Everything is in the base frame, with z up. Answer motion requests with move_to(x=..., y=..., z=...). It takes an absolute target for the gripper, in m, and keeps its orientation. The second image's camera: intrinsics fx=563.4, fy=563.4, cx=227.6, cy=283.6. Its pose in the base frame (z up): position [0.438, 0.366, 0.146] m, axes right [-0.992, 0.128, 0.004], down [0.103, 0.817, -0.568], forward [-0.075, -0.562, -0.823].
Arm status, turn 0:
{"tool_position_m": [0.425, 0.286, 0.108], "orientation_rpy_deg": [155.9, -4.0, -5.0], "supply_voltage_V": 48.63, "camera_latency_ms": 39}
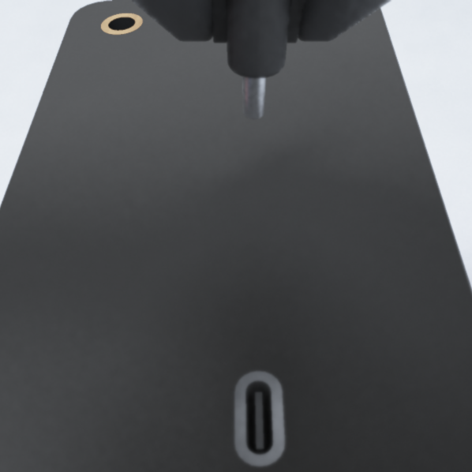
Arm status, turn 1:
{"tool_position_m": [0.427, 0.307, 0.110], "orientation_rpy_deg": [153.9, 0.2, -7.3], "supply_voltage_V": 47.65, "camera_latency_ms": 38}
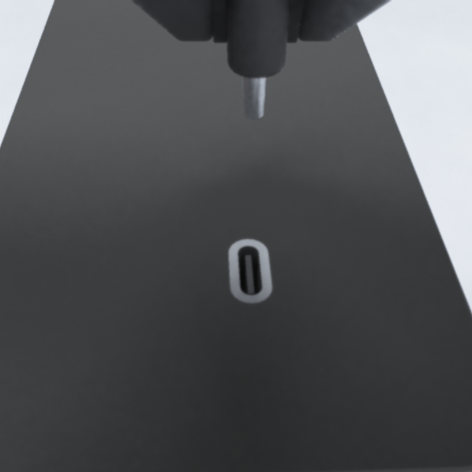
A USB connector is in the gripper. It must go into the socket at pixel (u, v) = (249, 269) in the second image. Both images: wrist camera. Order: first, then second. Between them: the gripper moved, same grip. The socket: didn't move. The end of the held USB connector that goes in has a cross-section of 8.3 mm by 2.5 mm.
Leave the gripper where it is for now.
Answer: move_to(x=0.427, y=0.307, z=0.110)
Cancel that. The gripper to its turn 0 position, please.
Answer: move_to(x=0.425, y=0.286, z=0.108)
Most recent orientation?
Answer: [153.9, 0.2, -7.3]
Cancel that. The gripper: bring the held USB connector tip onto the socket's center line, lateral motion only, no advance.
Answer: move_to(x=0.429, y=0.320, z=0.111)
